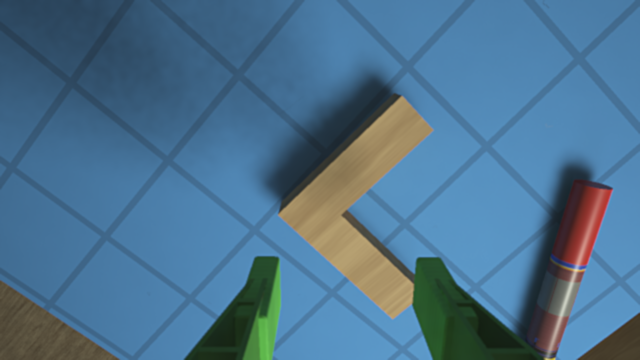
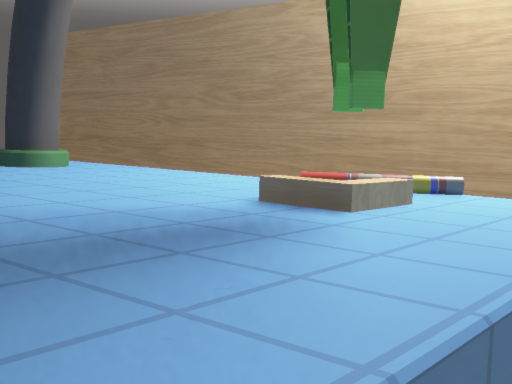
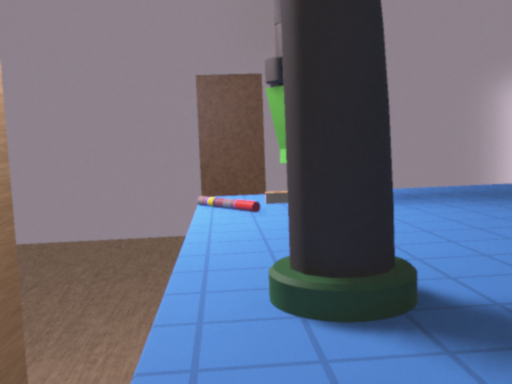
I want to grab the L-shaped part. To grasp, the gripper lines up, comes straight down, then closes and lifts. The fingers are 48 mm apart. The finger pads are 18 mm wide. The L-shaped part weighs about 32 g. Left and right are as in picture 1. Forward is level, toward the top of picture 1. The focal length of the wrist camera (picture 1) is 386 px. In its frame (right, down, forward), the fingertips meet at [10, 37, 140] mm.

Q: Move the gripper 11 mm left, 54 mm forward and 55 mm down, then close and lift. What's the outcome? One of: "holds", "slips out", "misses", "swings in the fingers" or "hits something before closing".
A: hits something before closing
